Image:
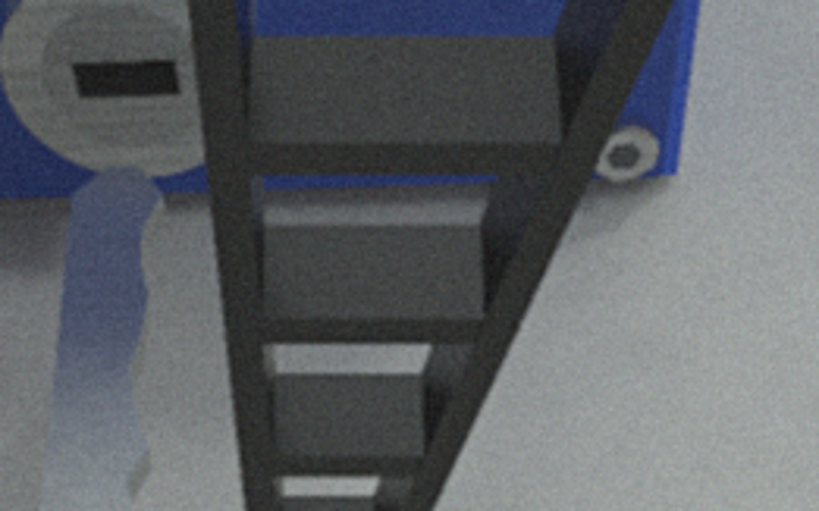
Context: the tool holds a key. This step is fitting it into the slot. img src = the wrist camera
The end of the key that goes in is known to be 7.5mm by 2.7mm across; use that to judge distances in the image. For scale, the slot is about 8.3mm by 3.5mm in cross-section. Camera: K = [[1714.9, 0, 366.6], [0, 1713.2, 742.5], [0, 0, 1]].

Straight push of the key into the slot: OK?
No. Turn the key 3° anticlockwise, as seen from its back end. Shift the key 0.7 mm to the left and 1.9 mm nearer to the camera. Then slide it straight in.
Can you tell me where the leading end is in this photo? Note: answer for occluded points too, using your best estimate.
(125, 179)
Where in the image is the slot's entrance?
(126, 79)
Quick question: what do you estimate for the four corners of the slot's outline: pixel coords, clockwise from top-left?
(70, 62), (175, 58), (181, 95), (79, 99)
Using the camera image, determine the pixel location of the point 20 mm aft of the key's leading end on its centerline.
(109, 382)
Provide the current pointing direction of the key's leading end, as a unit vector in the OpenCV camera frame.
[-0.01, -0.88, 0.47]
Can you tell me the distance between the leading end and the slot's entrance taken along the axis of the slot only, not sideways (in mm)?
9.0
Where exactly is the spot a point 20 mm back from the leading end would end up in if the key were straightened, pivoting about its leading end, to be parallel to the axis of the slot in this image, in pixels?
(104, 375)
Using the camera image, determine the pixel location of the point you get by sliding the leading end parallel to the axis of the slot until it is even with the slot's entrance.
(133, 100)
